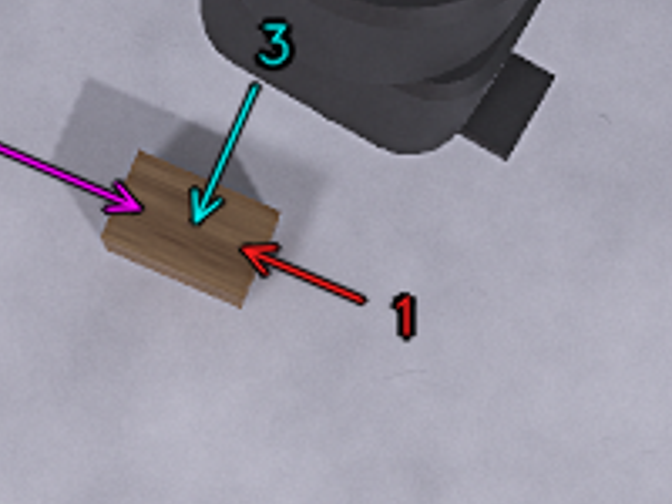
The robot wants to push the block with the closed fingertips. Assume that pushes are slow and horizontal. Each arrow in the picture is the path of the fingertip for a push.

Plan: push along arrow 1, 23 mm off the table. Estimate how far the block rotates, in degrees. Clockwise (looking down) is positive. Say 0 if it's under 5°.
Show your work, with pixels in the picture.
The push goes from [361, 300] to [245, 249].
In the picture, it goes mostly left.
The center of mass is at [191, 231]. Projected to the push's height, it's at [190, 226].
The push's line passes through the center of mass.
Pushing left, through the center of mass, slides it with almost no turn.
Answer: 0
